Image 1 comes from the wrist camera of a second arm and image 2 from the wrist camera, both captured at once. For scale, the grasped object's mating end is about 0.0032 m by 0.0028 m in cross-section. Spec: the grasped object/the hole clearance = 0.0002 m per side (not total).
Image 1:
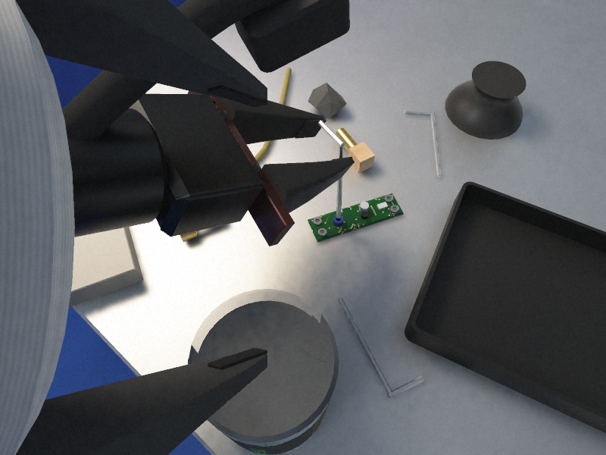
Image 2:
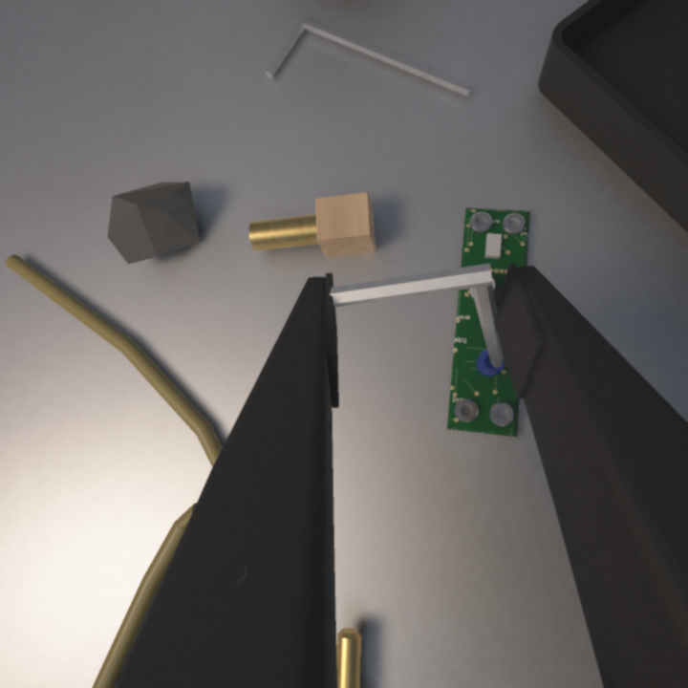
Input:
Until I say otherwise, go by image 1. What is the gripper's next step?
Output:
Swing the grasped object's upper end 4 degrees to the right and 8 degrees toward the viewer, pivoting on its tip. Roll it 10 degrees clockwise, as seen from its upper end. Shift the grasped object 1 mm away from the viewer. Then push it straight in.
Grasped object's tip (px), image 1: [338, 216]
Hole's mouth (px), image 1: [338, 218]
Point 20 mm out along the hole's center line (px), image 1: [341, 202]
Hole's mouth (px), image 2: [491, 361]
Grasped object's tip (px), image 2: [497, 361]
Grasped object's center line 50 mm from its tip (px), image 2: [485, 305]
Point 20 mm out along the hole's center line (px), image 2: [501, 346]
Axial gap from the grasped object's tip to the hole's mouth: 5 mm
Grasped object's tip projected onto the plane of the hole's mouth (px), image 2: [495, 364]
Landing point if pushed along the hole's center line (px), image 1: [338, 220]
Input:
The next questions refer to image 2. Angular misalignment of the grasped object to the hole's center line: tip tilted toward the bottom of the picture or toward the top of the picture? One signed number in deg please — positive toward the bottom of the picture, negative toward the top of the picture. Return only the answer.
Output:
1
